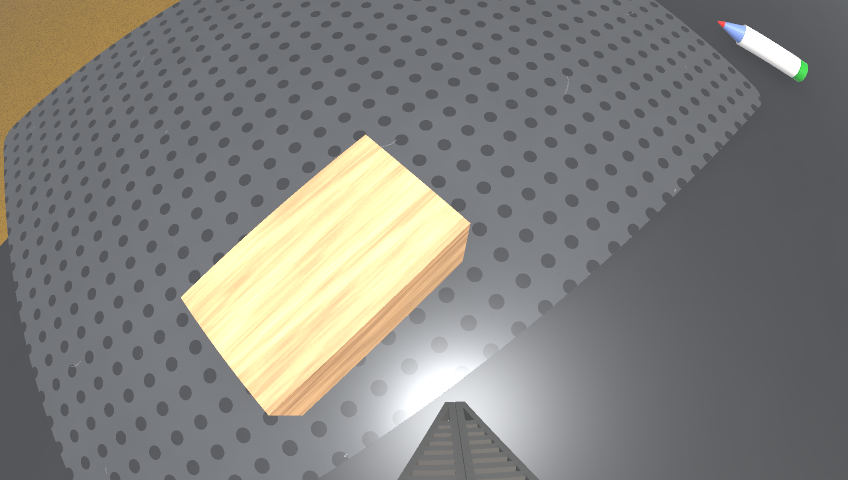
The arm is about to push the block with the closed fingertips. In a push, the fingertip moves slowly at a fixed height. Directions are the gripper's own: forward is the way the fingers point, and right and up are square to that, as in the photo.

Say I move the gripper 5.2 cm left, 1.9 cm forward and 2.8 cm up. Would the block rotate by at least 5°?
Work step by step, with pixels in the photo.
The push goes from (454, 406) to (328, 326).
In the photo, it goes mostly left.
The center of mass is at (330, 279). Projected to the push's height, it's at (333, 284).
The push's line passes below the center of mass.
Pushing left, below the center of mass, turns it clockwise.
Answer: Yes
